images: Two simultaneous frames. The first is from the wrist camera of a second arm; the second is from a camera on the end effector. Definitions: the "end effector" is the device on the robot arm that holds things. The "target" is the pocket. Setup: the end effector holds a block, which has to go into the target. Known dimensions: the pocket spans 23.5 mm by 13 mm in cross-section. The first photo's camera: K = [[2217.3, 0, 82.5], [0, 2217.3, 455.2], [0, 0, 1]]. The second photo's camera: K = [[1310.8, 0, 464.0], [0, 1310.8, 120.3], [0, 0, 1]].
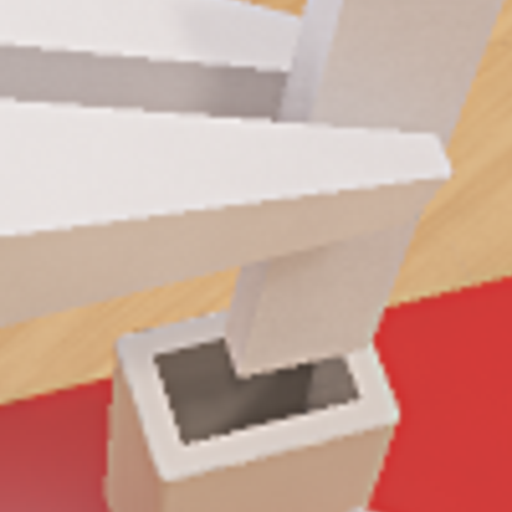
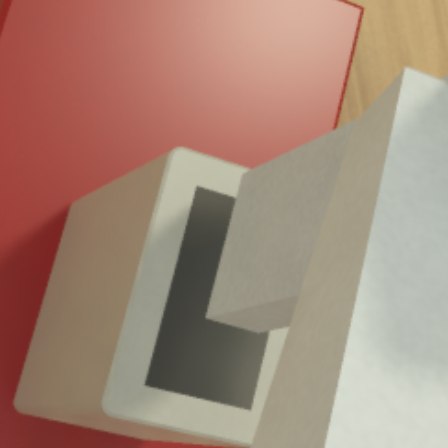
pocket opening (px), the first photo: (256, 377)
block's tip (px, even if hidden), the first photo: (295, 343)
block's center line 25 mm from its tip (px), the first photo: (327, 243)
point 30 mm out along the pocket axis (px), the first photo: (280, 259)
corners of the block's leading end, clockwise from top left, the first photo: (231, 340), (346, 315), (358, 347), (242, 372)
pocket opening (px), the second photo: (223, 297)
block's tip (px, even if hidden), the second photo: (247, 253)
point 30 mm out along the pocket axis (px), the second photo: (328, 277)
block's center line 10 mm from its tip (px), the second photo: (282, 241)
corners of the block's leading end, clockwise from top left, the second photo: (244, 185), (280, 197), (249, 323), (212, 312)
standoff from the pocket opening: 6.0 mm
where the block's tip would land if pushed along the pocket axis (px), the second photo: (229, 258)
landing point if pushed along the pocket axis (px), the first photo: (289, 365)
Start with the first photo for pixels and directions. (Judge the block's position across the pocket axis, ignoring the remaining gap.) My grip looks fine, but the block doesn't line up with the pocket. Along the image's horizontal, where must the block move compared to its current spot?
To the left of it.
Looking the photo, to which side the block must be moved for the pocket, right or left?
Left
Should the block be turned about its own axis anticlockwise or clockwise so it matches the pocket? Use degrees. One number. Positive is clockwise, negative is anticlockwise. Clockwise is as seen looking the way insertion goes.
-0.9
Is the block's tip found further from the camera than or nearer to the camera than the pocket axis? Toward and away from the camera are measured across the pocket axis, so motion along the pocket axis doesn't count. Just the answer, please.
further
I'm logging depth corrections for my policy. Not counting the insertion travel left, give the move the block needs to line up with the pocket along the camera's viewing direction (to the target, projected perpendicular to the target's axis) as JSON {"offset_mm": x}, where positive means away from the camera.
{"offset_mm": -2.7}
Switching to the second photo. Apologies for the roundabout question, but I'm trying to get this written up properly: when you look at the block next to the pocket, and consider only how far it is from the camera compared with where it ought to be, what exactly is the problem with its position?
It's too far from the camera
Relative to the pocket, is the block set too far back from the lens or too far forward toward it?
Too far back from the lens, 1.7 mm.
